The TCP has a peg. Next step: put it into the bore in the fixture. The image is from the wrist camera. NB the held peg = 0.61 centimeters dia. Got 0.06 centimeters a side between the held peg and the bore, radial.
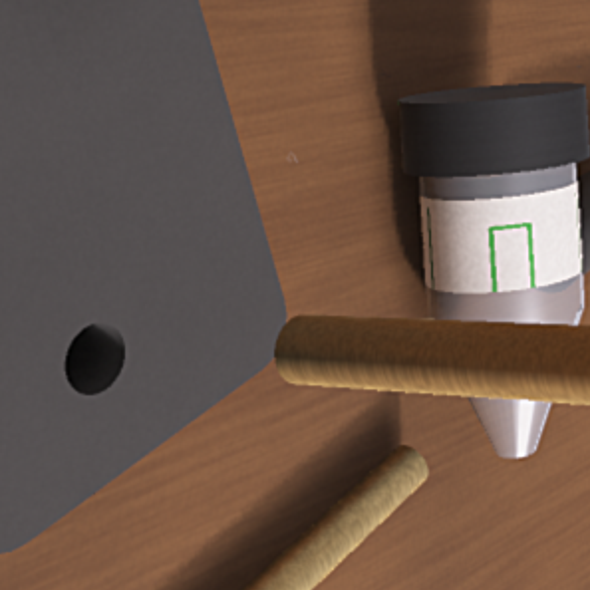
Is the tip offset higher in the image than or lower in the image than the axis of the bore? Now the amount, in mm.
higher, 2.9 mm

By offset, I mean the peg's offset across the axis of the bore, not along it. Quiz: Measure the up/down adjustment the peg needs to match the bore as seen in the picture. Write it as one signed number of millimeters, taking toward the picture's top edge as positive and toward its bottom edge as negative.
-2.9 mm

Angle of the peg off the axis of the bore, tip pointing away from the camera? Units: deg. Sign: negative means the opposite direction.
2

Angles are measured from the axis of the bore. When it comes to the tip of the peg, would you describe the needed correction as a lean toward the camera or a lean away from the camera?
Toward

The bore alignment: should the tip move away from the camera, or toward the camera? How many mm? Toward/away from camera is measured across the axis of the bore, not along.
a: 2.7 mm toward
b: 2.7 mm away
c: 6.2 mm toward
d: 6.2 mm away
b

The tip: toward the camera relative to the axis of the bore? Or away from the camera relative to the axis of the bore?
toward
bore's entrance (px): [95, 358]
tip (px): [300, 349]
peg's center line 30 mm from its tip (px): [562, 363]
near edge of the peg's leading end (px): [275, 346]

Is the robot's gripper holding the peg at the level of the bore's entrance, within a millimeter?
no
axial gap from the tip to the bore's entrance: 30.8 mm
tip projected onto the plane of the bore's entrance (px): [80, 326]
